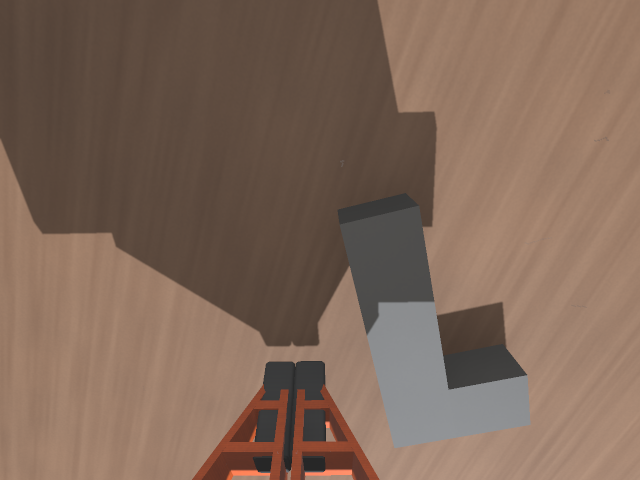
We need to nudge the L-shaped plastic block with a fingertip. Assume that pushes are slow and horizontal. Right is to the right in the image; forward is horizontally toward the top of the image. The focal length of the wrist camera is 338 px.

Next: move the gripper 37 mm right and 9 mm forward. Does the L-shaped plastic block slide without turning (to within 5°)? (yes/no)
yes
